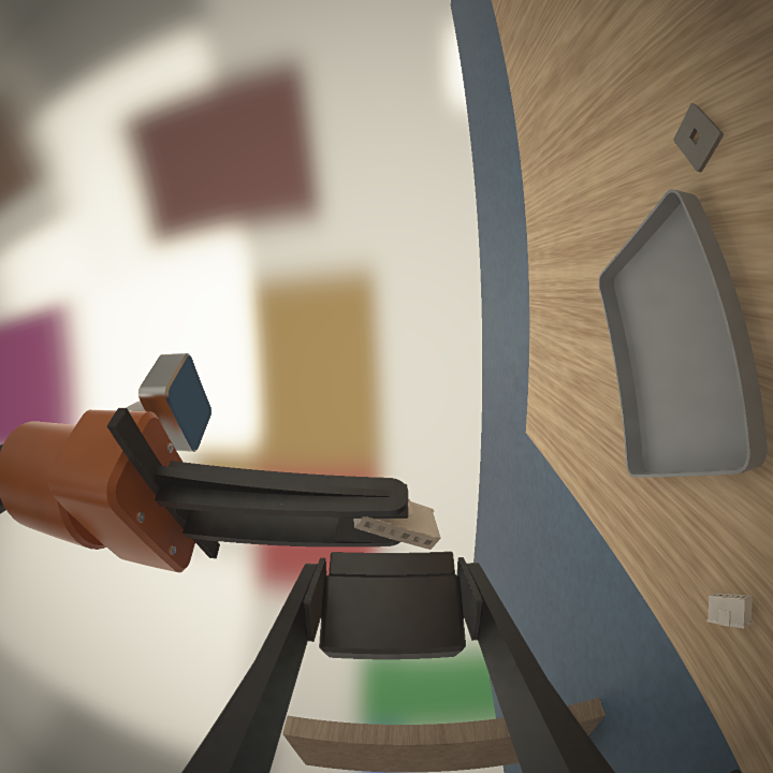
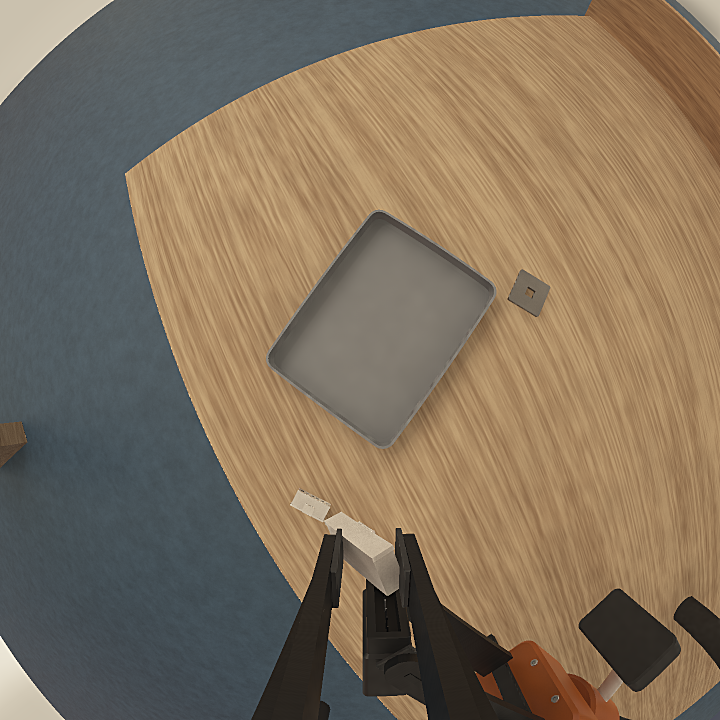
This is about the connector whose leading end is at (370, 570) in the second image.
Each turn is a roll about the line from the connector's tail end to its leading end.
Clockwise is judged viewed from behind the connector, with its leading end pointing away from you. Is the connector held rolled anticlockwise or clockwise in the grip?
anticlockwise

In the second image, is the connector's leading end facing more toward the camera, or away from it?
away

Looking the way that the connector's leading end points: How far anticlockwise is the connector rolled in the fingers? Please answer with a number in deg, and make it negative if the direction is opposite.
31
